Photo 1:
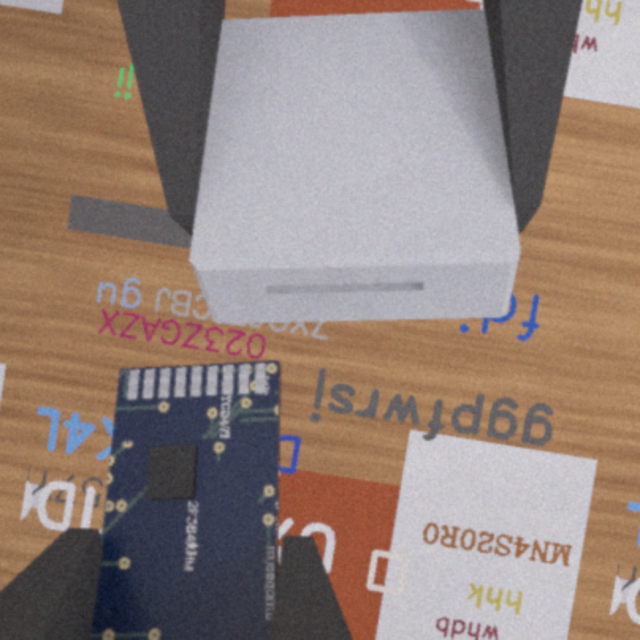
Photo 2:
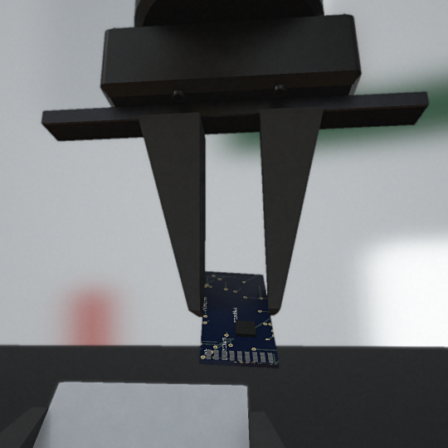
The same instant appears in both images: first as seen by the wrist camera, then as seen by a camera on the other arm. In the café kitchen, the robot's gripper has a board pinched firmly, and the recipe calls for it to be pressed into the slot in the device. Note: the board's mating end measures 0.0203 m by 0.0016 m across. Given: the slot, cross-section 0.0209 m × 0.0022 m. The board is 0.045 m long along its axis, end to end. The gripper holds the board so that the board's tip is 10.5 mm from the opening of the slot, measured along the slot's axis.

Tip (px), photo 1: x=200, y=365
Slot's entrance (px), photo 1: x=344, y=288
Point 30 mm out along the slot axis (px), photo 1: x=343, y=526
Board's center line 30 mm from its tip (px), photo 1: x=183, y=638
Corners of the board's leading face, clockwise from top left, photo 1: x=119, y=367, x=279, y=359, x=281, y=363, x=124, y=371
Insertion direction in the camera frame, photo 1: [0.01, -0.80, 0.60]
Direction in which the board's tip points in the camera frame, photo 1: [-0.02, -0.88, 0.47]
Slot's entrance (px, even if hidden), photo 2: x=162, y=398
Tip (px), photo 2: x=239, y=364
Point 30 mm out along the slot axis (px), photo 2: x=176, y=307
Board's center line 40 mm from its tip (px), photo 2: x=234, y=281
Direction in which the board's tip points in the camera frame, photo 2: [0.01, 0.38, -0.93]
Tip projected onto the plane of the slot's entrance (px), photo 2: x=239, y=401
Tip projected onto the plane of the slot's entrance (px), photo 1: x=208, y=292
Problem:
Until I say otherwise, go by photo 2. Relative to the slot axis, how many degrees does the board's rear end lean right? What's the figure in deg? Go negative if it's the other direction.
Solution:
0
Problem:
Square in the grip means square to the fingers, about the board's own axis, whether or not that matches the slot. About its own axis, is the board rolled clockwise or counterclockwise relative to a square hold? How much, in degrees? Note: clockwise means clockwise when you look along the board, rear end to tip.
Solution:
Counterclockwise, 8°
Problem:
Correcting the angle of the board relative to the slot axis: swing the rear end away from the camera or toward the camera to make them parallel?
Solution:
Toward
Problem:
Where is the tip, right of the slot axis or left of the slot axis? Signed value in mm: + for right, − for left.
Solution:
+18
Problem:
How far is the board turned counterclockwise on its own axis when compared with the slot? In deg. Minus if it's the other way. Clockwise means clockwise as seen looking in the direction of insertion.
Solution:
+3
